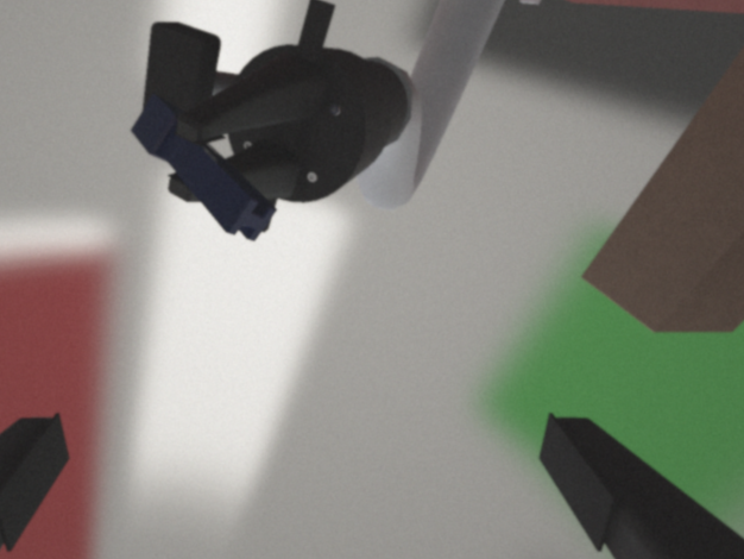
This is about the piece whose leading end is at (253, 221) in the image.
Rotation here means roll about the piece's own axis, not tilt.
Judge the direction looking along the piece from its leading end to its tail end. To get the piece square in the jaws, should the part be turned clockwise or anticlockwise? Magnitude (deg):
25.1 deg anticlockwise
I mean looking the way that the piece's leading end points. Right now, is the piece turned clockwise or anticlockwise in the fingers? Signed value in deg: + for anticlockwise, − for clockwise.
25.1
